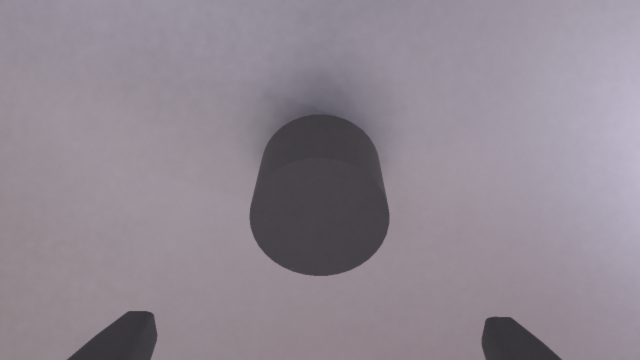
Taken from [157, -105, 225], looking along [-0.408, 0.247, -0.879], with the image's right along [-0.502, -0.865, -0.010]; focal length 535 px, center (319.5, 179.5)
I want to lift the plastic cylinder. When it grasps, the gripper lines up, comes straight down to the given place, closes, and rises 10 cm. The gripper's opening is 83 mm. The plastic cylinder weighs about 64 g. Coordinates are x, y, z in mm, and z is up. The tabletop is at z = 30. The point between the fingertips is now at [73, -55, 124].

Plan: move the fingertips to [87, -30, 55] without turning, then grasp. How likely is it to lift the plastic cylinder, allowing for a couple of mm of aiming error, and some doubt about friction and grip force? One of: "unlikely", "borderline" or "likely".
unlikely

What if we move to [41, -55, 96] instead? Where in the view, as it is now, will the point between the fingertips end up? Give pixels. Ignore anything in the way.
[369, 328]

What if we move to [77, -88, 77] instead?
[407, 171]
